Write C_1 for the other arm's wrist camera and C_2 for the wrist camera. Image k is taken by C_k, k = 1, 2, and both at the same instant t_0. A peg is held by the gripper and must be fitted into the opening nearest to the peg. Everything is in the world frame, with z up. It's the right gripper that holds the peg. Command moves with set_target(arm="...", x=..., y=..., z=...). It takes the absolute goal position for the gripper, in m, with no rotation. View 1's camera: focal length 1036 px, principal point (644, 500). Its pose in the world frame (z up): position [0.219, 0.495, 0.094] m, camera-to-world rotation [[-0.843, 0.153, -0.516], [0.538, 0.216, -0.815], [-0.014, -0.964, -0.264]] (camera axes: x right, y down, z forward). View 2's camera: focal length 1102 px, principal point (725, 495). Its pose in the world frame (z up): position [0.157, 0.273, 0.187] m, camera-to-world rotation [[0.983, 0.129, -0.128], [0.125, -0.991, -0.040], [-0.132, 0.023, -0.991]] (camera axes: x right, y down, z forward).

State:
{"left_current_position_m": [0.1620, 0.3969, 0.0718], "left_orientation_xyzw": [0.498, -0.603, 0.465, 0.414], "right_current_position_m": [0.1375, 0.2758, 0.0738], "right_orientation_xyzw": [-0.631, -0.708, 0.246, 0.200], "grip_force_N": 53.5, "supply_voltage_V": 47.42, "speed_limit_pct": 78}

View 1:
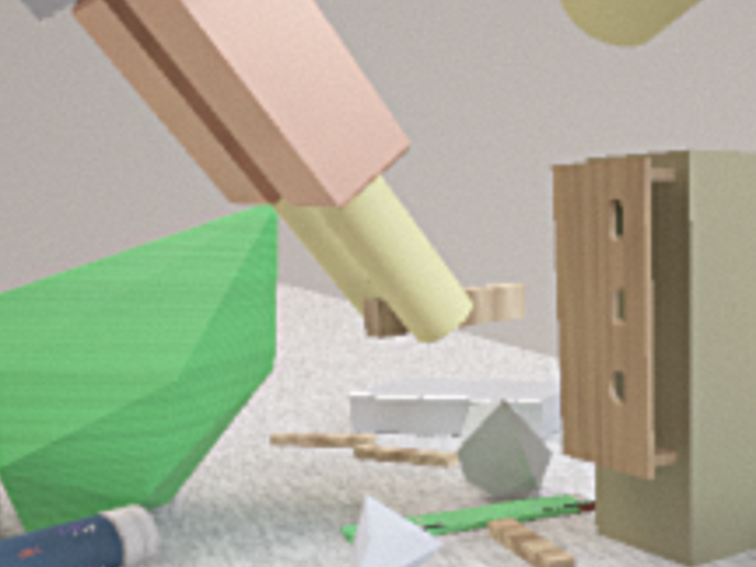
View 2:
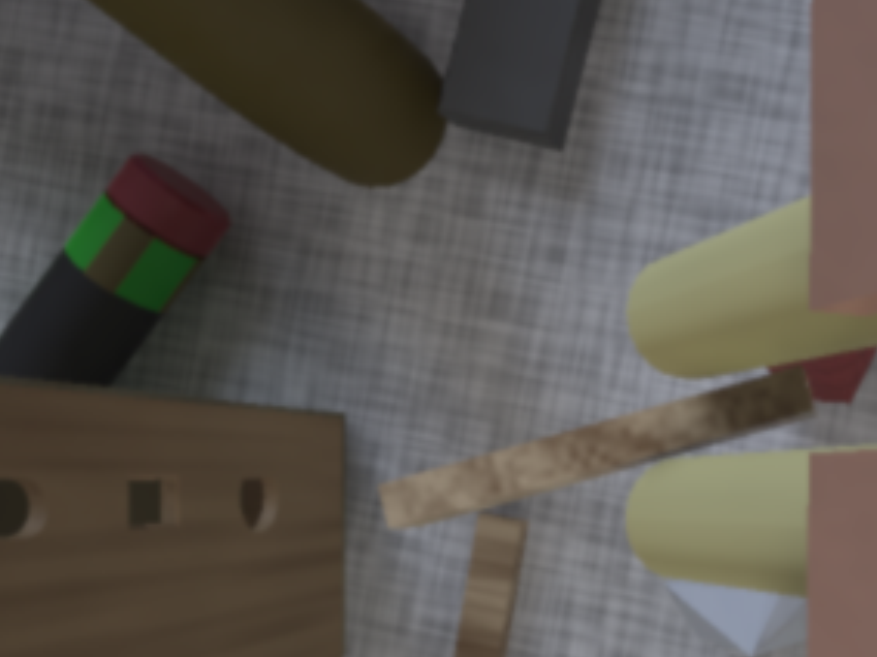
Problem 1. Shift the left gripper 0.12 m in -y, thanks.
set_target(arm="left", x=0.1620, y=0.2769, z=0.0718)

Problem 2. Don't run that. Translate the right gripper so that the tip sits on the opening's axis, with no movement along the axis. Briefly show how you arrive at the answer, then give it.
Now at [0.1375, 0.2758, 0.0738]
Move by [0.0000, 0.0001, -0.0032]
x: 0.1375 + 0.0000 = 0.1375
y: 0.2758 + 0.0001 = 0.2759
z: 0.0738 - 0.0032 = 0.0706
Final answer: set_target(arm="right", x=0.1375, y=0.2759, z=0.0706)
